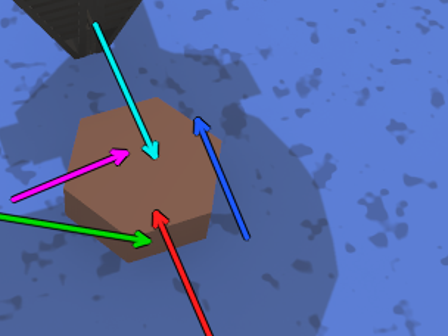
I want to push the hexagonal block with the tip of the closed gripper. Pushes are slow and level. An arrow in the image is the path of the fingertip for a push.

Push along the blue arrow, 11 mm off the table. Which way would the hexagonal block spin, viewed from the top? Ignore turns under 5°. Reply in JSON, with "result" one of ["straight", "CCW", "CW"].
{"result": "CCW"}
